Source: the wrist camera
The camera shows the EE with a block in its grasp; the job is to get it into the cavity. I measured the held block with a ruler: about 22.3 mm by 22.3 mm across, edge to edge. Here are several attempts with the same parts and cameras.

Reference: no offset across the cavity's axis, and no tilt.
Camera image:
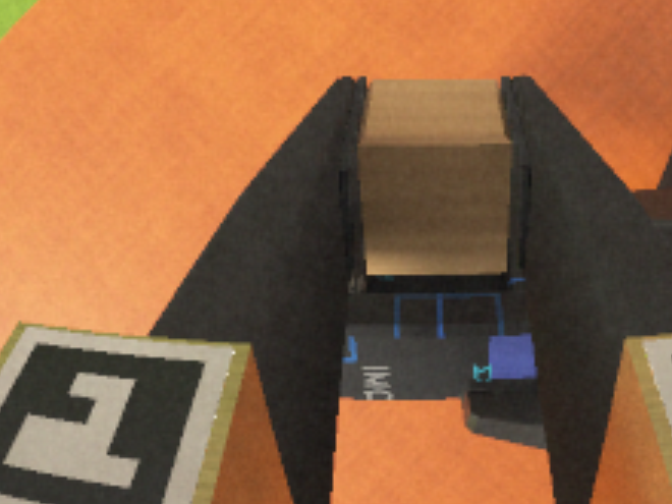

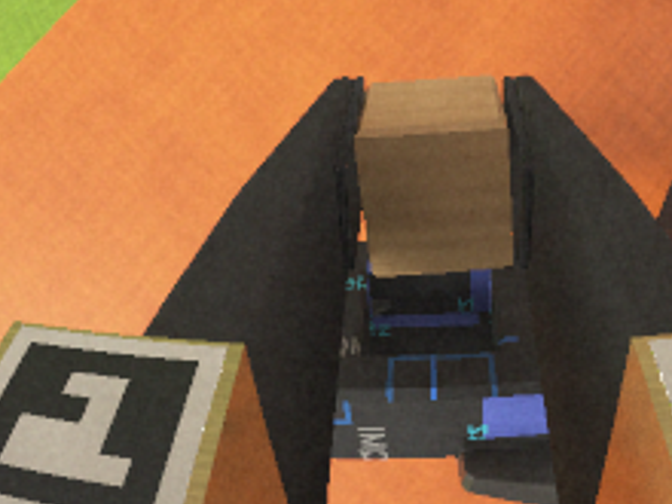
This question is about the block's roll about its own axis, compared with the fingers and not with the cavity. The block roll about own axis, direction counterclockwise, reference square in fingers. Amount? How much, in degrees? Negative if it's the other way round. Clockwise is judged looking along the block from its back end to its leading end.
0
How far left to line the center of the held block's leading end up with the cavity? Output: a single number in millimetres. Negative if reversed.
3
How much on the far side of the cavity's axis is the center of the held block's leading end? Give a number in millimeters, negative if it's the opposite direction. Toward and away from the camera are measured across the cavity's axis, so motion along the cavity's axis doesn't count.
4

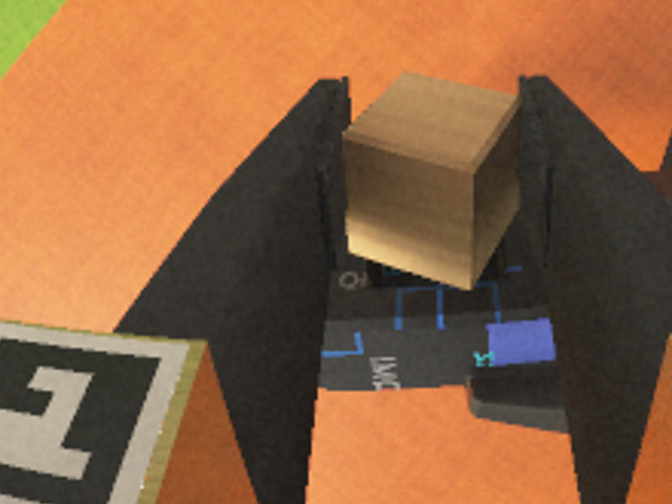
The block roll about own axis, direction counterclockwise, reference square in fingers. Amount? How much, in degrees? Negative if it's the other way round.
-25
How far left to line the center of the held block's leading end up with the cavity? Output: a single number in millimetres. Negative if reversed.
0
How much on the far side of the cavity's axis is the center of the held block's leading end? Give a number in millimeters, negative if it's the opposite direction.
-3

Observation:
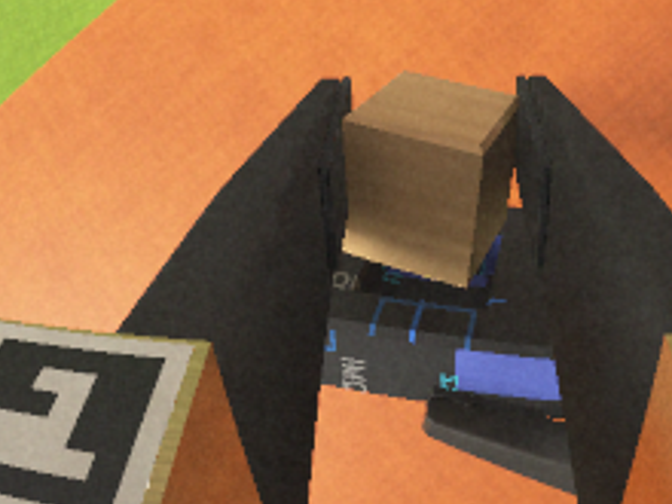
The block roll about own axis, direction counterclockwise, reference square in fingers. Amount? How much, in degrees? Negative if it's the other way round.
-21
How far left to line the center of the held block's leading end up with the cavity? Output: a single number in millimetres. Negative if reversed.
-1
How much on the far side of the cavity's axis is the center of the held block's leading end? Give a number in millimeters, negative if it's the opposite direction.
-6

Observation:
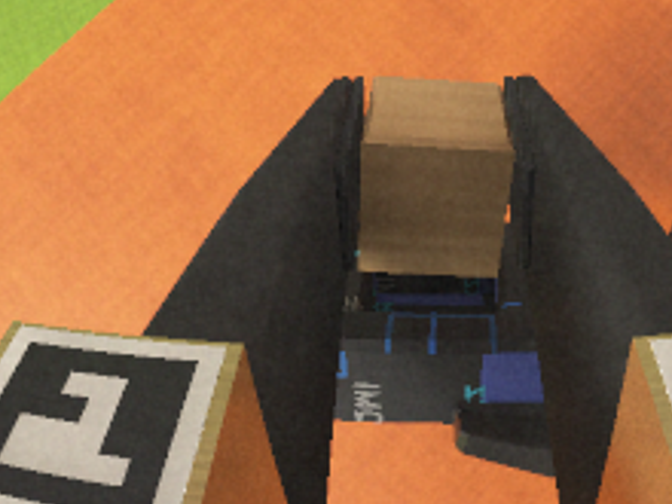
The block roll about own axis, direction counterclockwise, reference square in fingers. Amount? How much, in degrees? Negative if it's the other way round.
0
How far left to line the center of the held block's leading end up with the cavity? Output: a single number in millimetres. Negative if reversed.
-1
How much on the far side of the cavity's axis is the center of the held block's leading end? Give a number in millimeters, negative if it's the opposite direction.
2

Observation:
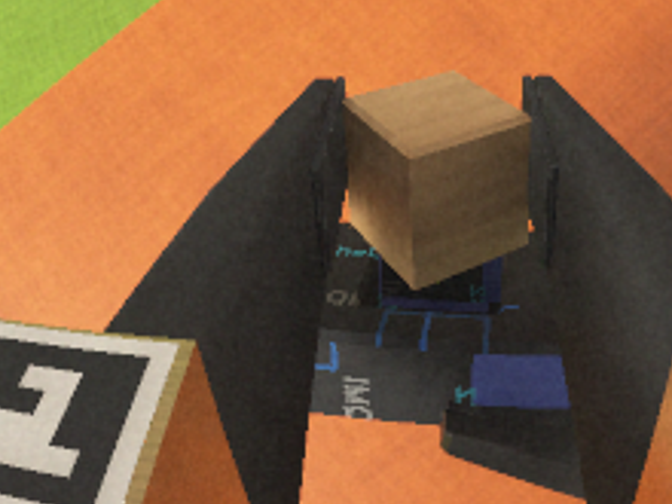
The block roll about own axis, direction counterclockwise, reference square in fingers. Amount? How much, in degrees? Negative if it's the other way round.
32
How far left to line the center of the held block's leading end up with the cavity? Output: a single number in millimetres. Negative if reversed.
0
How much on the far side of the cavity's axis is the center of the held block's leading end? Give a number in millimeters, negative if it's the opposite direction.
2

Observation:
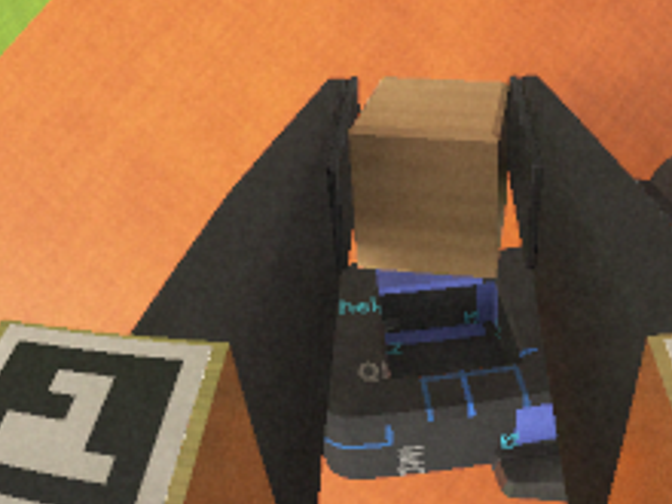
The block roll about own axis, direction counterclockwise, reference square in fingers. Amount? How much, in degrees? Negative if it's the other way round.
-10
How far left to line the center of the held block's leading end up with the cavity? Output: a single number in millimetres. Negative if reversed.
-2
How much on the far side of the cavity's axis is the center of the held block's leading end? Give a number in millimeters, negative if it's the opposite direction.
3

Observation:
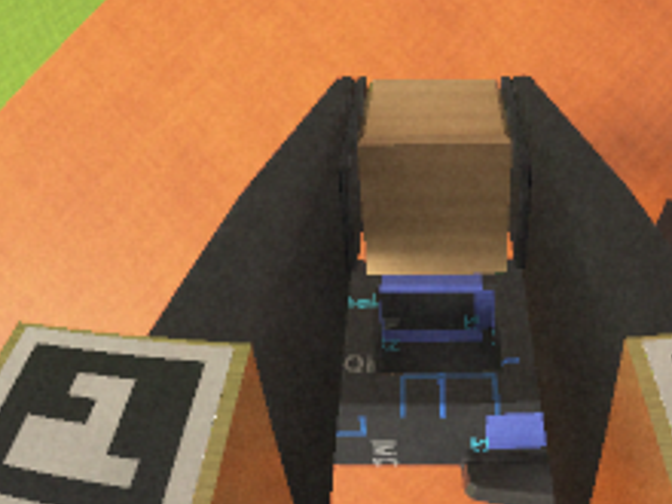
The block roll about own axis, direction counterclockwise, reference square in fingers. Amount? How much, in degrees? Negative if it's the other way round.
0
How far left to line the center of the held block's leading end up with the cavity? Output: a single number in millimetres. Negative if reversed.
0
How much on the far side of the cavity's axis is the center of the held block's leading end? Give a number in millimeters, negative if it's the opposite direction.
0
